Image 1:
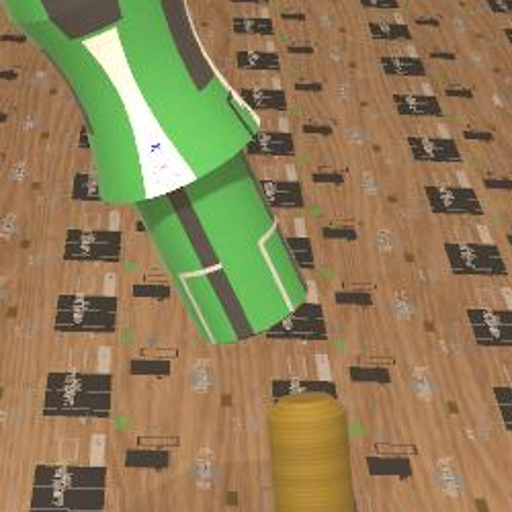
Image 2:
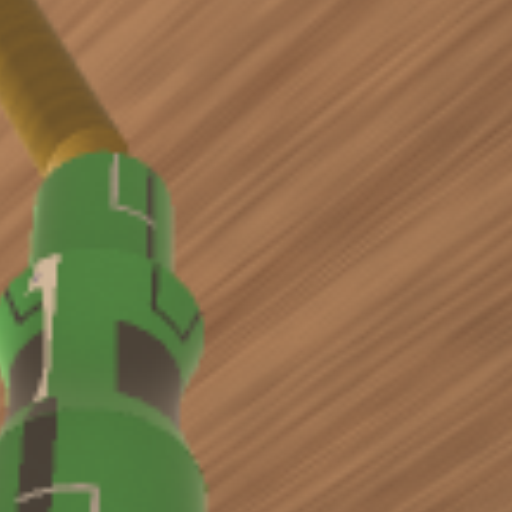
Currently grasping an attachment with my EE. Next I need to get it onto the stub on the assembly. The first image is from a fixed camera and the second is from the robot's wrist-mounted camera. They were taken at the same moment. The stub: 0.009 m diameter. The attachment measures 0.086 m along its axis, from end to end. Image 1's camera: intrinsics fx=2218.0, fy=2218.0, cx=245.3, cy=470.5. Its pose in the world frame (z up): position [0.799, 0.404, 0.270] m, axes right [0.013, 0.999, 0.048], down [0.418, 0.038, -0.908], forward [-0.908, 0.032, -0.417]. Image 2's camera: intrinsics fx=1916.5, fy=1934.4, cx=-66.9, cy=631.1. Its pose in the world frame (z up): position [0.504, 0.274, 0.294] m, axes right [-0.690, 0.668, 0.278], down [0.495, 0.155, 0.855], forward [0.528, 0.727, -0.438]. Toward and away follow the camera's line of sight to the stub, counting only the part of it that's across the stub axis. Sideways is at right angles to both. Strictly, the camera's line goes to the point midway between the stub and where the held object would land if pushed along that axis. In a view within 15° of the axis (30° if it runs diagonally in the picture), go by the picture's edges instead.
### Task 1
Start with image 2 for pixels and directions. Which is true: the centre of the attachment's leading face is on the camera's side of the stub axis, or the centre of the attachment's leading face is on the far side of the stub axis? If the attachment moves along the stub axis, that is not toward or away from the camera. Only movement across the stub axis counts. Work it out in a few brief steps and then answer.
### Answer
Image 2: leading end at (103, 210), stub at (93, 175)
Image 1: leading end at (254, 312), stub at (305, 397)
Let g be the gap along the axis, d the offset away from image 2's camera, and s the offset to the right in image 2
s ≈ -0.9 mm
In image 2 it looks 3.2 mm out along the axis: 0.67 g + 0.74 d = 3.2
In image 1 it looks 9.8 mm out along the axis: 0.98 g - 0.07 d + 0.21 s = 9.8
Solving: g = 9.9 mm, d = -4.6 mm
So: Camera's side
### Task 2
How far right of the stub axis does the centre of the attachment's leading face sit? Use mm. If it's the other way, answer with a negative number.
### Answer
-0.9
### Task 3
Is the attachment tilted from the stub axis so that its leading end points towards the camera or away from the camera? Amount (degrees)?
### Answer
Away, 14°
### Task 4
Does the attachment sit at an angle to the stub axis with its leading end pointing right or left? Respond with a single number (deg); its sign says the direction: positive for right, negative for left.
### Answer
18
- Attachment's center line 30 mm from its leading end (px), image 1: (137, 71)
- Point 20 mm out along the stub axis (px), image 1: (289, 218)
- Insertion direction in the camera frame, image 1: [0.09, 0.96, 0.25]
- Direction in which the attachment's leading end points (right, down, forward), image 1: [0.41, 0.80, 0.43]
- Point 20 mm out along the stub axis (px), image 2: (168, 299)
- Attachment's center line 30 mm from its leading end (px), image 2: (92, 412)
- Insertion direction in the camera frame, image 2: [-0.30, -0.72, 0.62]
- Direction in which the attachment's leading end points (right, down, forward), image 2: [0.09, -0.72, 0.69]
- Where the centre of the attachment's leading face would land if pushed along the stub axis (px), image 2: (67, 150)
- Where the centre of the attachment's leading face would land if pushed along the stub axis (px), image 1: (262, 400)
